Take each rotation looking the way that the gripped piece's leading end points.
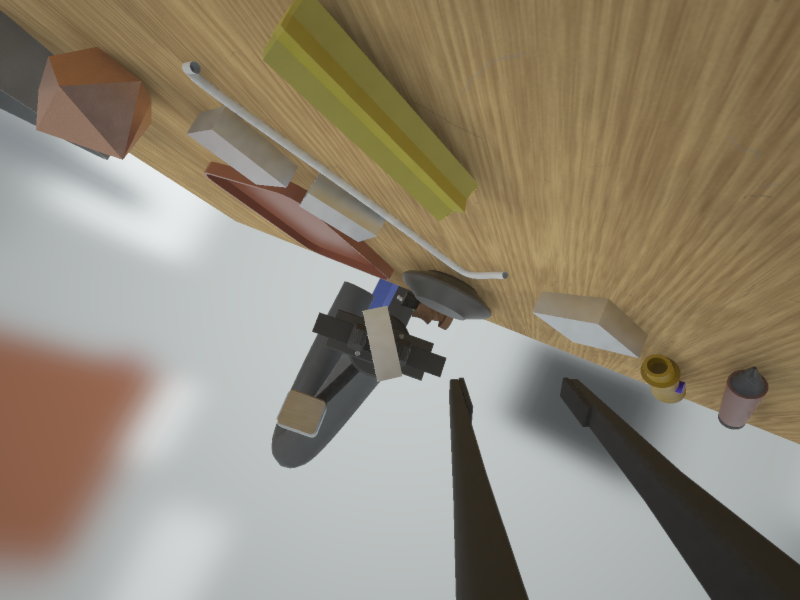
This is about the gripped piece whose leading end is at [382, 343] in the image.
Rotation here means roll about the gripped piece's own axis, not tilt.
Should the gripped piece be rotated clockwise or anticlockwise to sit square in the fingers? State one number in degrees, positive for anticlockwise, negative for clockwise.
32
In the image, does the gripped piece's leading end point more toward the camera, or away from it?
toward
